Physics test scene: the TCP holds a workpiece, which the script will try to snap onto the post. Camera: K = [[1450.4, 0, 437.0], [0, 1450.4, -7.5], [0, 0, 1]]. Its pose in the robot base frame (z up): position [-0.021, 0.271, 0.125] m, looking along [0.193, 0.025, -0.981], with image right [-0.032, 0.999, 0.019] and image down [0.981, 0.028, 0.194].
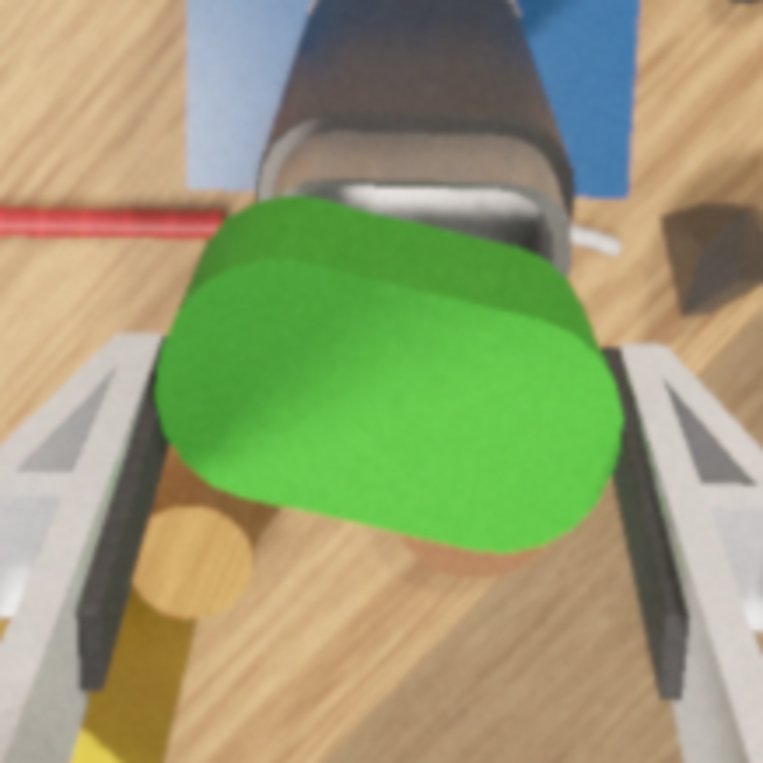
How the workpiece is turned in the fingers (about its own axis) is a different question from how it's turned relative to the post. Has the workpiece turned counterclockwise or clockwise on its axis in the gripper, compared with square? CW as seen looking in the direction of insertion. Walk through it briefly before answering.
Across its leading end, its midline runs from [192, 276] to [583, 370]
Square in the fingers, that would run from [187, 320] to [590, 327]
So it's rolled about 13° clockwise
Answer: clockwise

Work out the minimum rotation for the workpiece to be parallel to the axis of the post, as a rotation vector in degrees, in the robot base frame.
[1, 4, 0]

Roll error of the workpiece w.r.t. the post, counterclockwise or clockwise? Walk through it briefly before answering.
Across its leading end, its midline runs from [192, 276] to [583, 370]
Matched to the post, that would run from [187, 320] to [590, 327]
So it's rolled about 13° clockwise
Answer: clockwise

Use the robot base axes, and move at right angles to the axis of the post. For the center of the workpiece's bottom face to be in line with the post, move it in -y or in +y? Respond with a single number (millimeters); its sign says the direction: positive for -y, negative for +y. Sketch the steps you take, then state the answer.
Move right ≈ 2.9 mm, along [-0.02, 1.00, 0.00]
Move away from the camera ≈ -0.1 mm, along [1.00, 0.02, 0.00]
y: 2.9 × 1.0 + -0.1 × 0.02 = 2.9 mm
Answer: -2.9

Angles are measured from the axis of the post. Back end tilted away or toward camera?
toward

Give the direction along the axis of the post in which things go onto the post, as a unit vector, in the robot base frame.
[0.00, 0.00, -1.00]

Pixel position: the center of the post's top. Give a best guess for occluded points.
[416, 251]

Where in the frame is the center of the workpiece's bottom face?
[390, 324]

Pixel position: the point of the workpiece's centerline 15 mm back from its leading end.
[390, 379]

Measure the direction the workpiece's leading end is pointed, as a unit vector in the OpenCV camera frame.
[-0.03, -0.13, 0.99]

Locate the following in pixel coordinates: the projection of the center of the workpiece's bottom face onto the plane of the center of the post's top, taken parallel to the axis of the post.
[392, 251]
